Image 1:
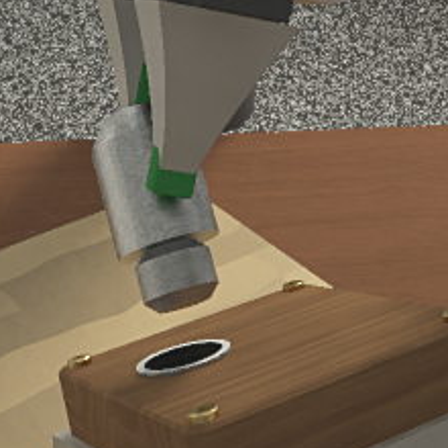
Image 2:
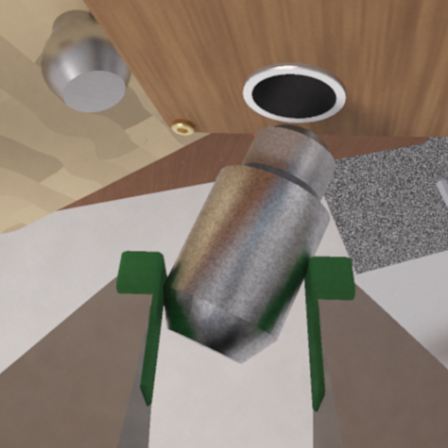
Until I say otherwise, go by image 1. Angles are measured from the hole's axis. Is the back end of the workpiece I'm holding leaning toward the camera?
No.

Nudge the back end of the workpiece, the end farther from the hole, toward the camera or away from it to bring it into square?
Toward the camera

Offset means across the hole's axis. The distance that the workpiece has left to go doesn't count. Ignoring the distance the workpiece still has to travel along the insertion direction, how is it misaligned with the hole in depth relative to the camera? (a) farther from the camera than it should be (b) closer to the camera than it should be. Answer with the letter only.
b

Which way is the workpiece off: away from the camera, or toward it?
toward

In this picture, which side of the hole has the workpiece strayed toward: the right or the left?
It has strayed toward the right.

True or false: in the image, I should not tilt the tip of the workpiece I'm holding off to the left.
False

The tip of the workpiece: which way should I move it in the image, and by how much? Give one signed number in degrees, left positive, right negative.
2°
